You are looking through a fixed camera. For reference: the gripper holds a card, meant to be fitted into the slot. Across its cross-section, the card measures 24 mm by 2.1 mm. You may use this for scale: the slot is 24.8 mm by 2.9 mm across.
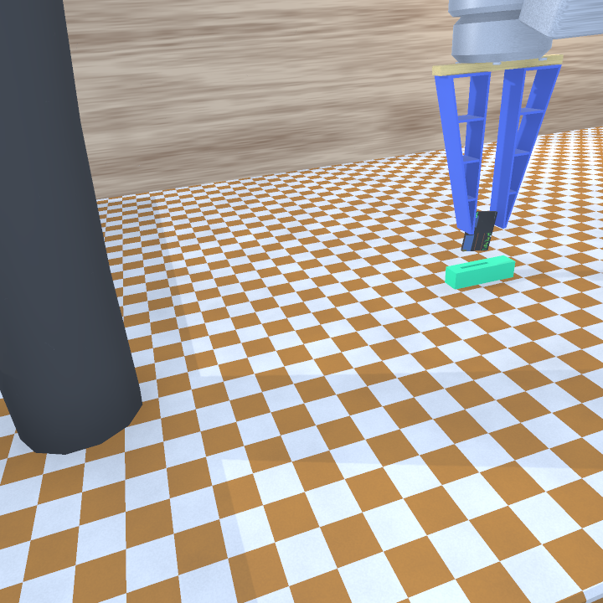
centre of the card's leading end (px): (474, 250)
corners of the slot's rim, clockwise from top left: (460, 267), (486, 261), (489, 263), (462, 268)
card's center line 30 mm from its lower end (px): (483, 214)
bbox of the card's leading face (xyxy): [460, 249, 487, 251]
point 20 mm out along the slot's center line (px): (477, 241)
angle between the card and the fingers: 8°
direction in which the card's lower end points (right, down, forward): [-0.08, 0.89, 0.44]
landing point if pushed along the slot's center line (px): (472, 264)
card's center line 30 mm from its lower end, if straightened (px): (477, 214)
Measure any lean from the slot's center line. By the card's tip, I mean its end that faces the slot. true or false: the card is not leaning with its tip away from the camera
true
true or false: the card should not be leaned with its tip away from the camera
false
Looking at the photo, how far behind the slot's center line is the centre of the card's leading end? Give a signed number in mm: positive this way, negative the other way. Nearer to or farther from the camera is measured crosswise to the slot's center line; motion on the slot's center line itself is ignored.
1.9
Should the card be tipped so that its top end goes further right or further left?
left
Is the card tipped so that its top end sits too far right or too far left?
right
